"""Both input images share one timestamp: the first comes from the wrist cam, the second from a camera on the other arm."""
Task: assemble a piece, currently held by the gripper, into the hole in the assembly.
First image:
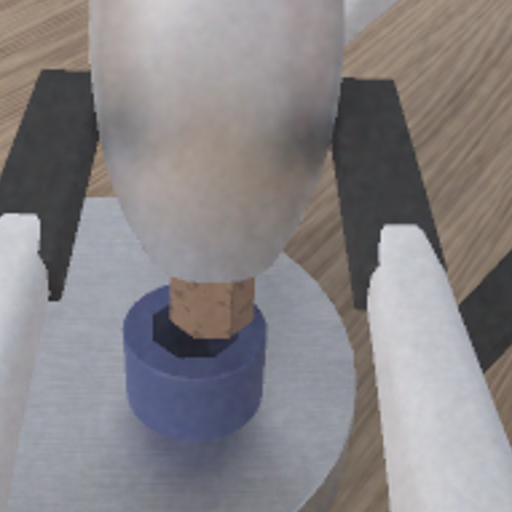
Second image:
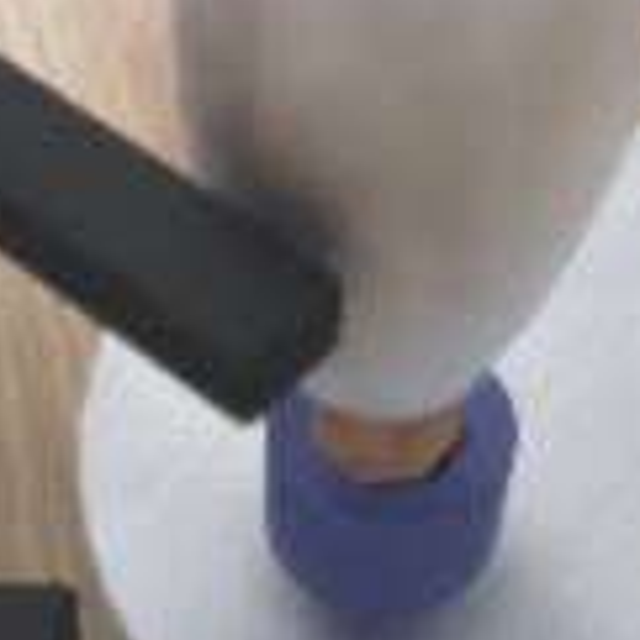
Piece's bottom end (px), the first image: (211, 311)
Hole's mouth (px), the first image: (194, 327)
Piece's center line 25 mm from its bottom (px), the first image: (213, 192)
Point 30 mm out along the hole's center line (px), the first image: (195, 185)
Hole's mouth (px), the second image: (392, 421)
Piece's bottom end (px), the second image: (382, 422)
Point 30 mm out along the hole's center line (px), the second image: (415, 201)
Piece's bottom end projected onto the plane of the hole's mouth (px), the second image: (380, 442)
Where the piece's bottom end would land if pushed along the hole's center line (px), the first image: (210, 325)
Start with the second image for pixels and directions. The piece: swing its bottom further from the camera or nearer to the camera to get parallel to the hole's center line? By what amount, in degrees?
0 degrees
